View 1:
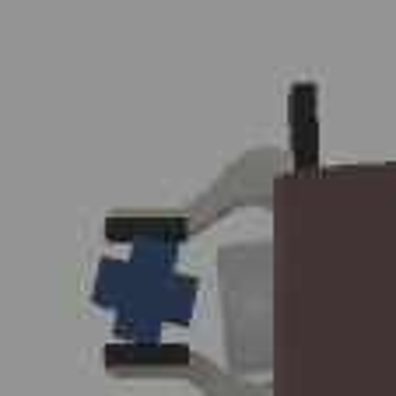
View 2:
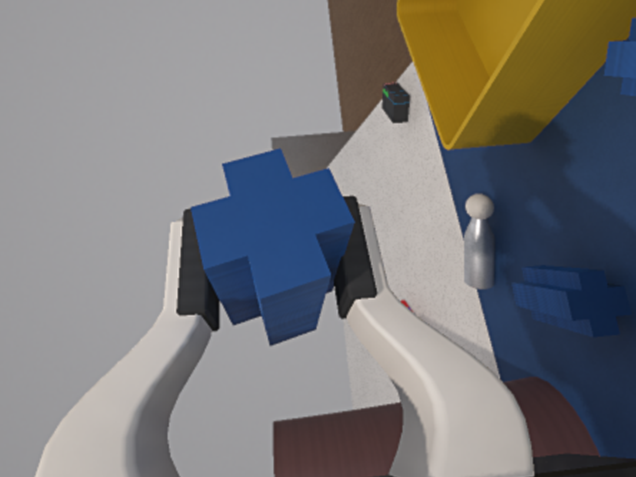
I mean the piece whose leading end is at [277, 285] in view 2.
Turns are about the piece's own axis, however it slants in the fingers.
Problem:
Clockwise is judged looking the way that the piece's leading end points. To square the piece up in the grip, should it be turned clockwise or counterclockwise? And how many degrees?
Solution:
13.2 degrees clockwise

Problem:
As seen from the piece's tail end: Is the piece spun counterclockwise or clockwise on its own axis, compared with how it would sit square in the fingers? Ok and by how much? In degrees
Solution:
13.2 degrees counterclockwise

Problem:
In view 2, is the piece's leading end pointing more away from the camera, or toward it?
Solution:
Away

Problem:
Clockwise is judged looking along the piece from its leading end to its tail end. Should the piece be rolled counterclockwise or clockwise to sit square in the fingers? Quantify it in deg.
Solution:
13.2 degrees counterclockwise
